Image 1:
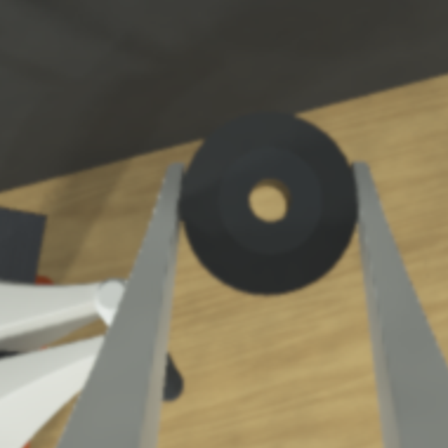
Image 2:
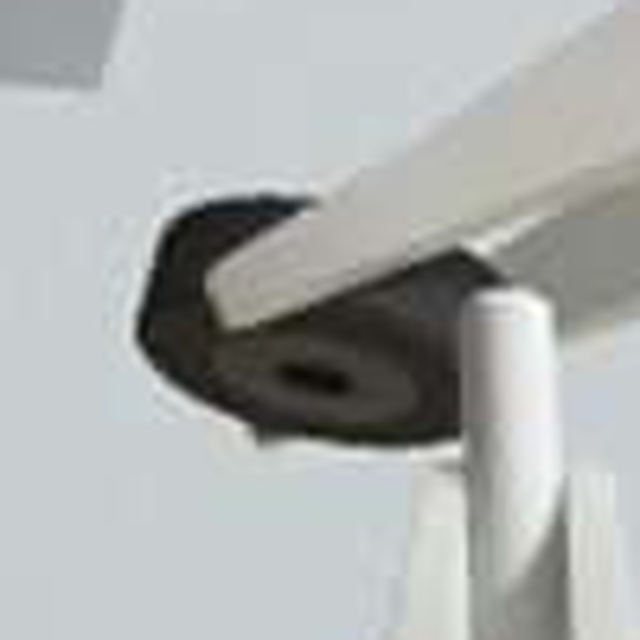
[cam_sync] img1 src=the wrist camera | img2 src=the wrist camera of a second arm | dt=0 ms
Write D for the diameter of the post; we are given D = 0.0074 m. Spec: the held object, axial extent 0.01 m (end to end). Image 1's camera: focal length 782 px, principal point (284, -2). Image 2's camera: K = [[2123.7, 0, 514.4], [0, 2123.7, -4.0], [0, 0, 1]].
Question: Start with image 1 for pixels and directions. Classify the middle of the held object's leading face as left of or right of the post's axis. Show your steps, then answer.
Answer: Leading end at (266, 206), post at (111, 295)
Gap along the axis ≈ 4.1 mm
Pushed straight on, it lands at (266, 213)
Its miss has a component of 171.2 px right
Scale that way ≈ 4.99 px/mm
Offset = 171.2 / 4.99 = 34.3 mm
Answer: right

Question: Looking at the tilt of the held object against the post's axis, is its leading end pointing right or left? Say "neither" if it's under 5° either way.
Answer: neither

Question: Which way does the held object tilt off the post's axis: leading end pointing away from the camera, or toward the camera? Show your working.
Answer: Leading end at (266, 206)
10 mm back along its center line: (270, 199)
If it were straight, that would be at (266, 188)
The difference has a component of 11.7 px toward the camera
At about 4.93 px/mm, that's 11.7 / 4.93 = 2.4 mm
Its tail end leans asin(2.4 / 10) = 14° that way, so its leading end points away from the camera
Answer: away

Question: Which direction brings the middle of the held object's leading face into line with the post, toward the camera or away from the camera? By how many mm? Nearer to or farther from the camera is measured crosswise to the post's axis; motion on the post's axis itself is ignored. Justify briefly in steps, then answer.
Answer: Image 1: leading end at (266, 206), post at (111, 295)
Image 2: leading end at (314, 378), post at (502, 301)
Let g be the gap along the axis, d the offset away from image 1's camera, and s the offset to the right in image 1
s ≈ 34.3 mm
In image 1 it looks -4.1 mm out along the axis: 0.3 g + 0.9 d - 0.32 s = -4.1
In image 2 it looks -6.1 mm out along the axis: 0.94 g + 0.12 d - 0.31 s = -6.1
Solving: g = 4.0 mm, d = 6.3 mm
Answer: toward, 6.3 mm
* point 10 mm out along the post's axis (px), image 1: (102, 281)
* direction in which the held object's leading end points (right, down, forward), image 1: [-0.10, 0.37, 0.92]
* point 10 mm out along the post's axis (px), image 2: (496, 185)
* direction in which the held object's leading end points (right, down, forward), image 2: [-0.16, 0.83, -0.54]
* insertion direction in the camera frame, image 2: [0.06, 0.88, -0.46]
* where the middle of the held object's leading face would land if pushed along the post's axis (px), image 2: (315, 421)

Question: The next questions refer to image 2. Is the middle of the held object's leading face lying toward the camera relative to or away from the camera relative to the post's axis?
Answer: away

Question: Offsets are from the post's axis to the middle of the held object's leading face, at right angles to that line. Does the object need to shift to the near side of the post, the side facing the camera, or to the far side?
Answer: near
